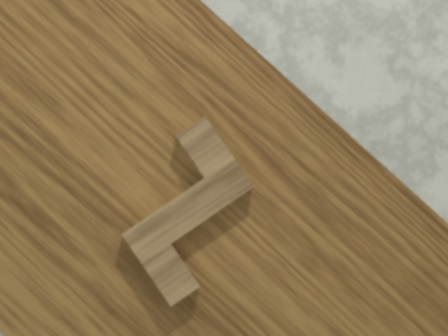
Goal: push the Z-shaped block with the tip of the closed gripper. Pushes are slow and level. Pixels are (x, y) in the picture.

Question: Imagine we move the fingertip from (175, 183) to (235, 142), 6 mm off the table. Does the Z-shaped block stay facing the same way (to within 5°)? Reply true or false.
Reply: false
